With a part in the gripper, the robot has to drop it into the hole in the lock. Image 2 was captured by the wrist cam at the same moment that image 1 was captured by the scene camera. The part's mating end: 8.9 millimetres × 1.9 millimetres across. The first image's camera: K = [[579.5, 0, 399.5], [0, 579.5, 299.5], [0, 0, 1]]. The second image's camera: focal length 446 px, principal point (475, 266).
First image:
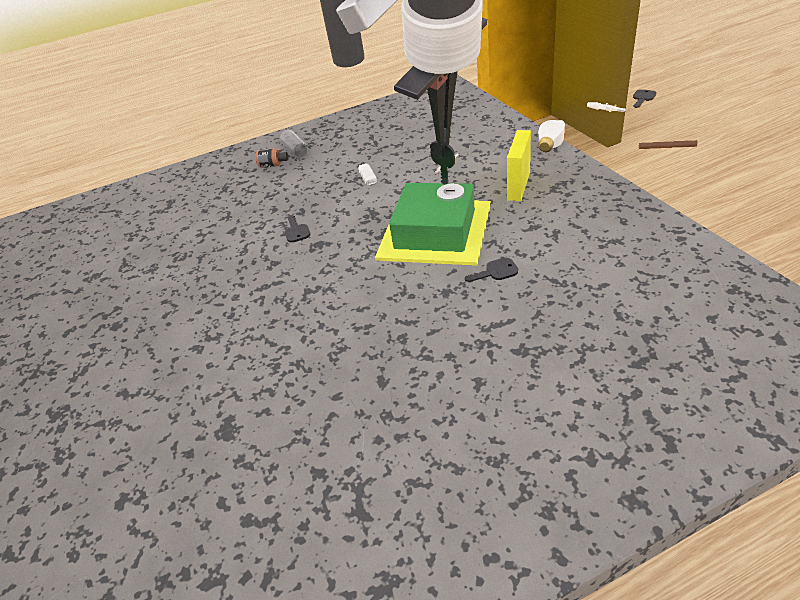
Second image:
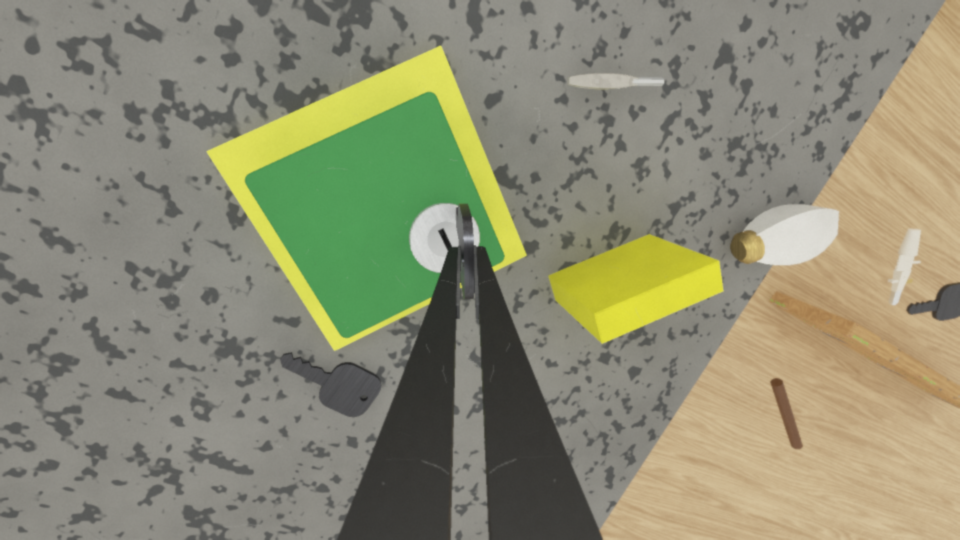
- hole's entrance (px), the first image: (450, 190)
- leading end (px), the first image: (444, 184)
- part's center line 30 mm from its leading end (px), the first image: (443, 161)
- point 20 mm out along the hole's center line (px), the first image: (449, 174)
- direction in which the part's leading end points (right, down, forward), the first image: [0.11, 0.61, 0.78]
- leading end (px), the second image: (457, 215)
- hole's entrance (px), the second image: (445, 239)
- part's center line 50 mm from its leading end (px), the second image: (468, 264)
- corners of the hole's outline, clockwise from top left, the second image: (437, 230), (443, 227), (453, 248), (447, 251)
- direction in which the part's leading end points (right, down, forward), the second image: [-0.10, -0.40, 0.91]
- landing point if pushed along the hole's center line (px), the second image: (456, 213)
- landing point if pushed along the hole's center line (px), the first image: (444, 186)

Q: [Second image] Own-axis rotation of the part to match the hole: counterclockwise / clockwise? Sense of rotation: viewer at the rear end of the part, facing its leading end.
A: counterclockwise

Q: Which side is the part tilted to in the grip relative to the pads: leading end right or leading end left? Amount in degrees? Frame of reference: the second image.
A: left, 5°

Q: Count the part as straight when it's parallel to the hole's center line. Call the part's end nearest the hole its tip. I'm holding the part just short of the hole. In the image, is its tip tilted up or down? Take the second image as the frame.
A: Up

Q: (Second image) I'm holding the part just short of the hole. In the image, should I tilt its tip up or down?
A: Down

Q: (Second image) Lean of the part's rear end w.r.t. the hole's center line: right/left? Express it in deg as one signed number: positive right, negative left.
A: -7

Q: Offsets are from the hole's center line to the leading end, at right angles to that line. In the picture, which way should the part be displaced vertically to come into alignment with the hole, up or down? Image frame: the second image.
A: Down

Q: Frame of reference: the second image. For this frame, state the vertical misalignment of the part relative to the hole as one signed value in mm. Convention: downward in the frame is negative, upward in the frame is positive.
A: +10.4 mm
